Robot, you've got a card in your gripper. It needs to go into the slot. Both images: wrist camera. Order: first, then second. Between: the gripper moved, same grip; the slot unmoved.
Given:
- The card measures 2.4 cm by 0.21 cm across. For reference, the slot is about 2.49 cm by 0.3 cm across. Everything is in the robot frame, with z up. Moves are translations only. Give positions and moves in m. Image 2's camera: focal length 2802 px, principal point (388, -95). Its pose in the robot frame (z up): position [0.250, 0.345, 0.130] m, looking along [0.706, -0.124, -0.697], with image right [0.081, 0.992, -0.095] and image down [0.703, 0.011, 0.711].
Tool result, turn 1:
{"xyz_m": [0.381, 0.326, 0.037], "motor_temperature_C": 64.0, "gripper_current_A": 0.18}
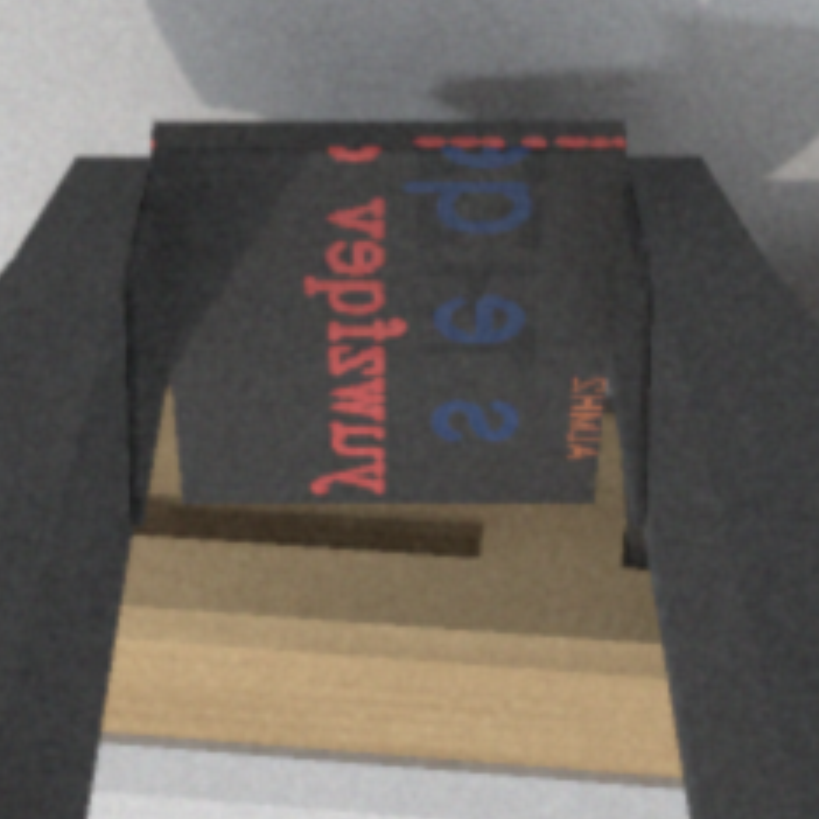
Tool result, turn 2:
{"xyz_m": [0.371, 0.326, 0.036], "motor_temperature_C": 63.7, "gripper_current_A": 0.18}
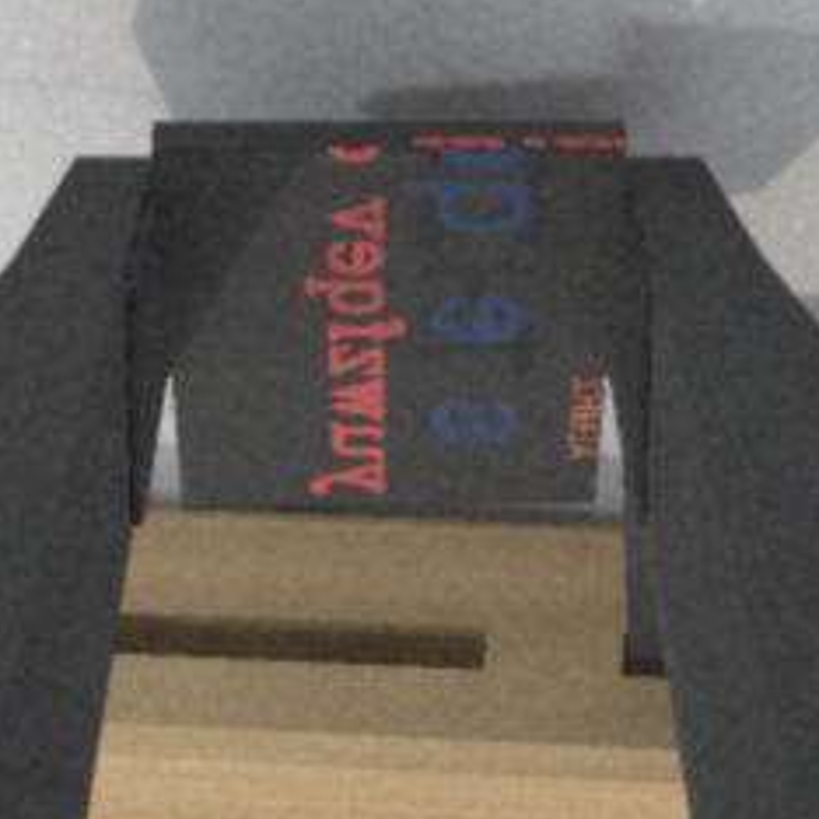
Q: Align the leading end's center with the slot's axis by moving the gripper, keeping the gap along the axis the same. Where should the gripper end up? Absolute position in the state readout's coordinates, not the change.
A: [0.371, 0.318, 0.036]
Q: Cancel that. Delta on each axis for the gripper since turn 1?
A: [-0.010, 0.000, -0.001]
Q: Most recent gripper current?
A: 0.18 A
